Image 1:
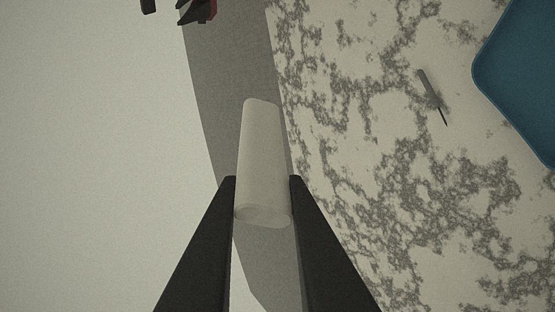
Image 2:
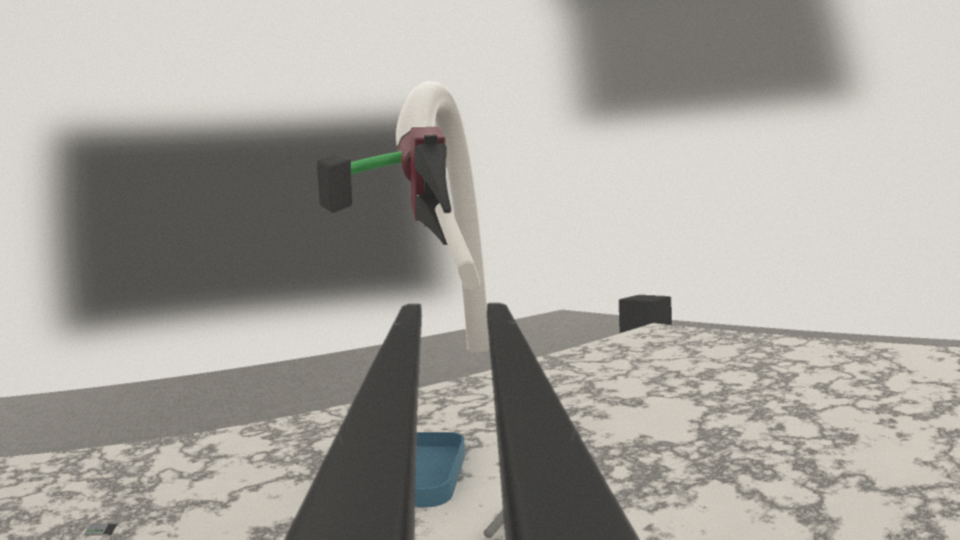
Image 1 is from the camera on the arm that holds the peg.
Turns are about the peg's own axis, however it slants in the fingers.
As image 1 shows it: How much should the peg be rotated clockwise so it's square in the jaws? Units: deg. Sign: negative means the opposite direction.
-17.9
